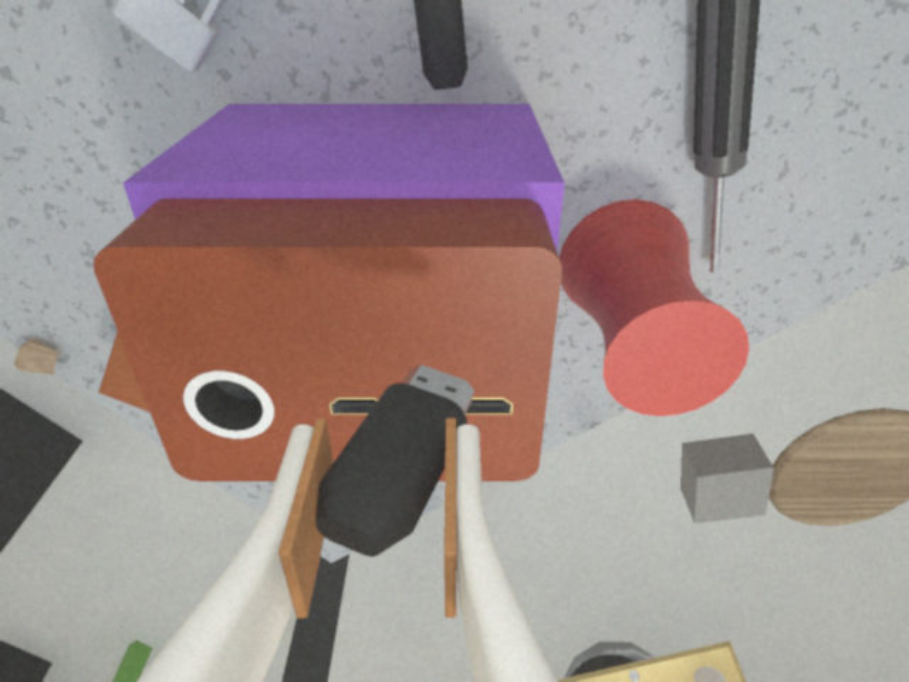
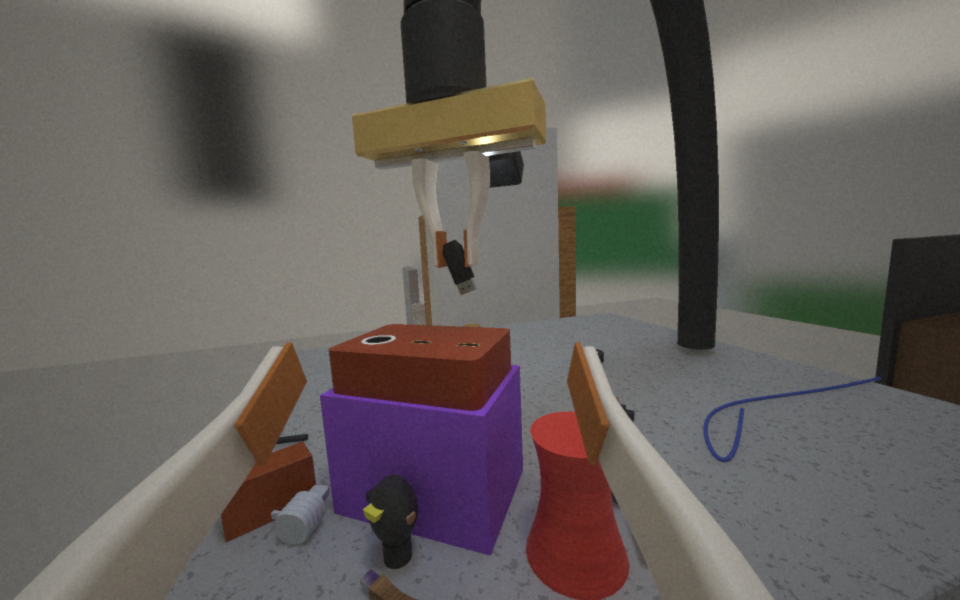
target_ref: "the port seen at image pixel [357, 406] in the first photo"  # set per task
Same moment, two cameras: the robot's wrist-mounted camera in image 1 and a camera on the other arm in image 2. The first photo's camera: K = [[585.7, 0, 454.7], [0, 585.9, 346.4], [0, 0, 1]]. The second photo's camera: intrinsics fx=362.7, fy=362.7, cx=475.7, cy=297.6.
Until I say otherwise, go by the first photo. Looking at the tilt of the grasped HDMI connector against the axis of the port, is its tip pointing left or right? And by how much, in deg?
Right, 20°
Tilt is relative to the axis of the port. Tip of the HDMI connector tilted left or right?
Right
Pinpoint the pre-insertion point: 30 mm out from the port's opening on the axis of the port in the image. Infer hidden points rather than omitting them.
[340, 487]
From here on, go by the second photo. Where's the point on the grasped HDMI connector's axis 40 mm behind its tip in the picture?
[449, 243]
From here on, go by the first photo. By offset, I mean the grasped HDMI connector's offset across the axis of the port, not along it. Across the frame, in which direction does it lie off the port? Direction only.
right
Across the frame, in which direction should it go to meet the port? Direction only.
left
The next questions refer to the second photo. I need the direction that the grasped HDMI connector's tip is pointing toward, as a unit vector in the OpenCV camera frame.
[0.38, 0.93, 0.04]
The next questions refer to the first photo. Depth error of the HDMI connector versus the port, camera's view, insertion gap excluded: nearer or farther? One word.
nearer
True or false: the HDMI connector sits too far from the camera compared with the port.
False
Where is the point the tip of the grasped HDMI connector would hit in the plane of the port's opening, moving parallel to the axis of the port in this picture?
[444, 302]
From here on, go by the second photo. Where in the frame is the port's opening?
[421, 342]
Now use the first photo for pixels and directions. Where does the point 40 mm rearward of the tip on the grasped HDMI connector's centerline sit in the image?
[350, 533]
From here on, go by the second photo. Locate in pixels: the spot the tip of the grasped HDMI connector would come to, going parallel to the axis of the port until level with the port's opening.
[471, 331]
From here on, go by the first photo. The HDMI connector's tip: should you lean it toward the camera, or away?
away
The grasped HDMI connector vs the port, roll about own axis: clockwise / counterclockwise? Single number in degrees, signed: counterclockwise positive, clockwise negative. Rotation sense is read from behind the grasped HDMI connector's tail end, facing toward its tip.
-8
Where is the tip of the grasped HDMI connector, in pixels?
[442, 379]
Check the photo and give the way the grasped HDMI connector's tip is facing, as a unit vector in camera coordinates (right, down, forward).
[0.34, -0.55, 0.76]
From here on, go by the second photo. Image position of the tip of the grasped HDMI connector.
[469, 292]
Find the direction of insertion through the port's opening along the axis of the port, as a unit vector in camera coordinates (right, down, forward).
[0.05, 0.99, 0.15]
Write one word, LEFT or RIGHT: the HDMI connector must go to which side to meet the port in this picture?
LEFT
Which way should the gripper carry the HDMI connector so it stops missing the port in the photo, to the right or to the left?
It should carry it to the left.
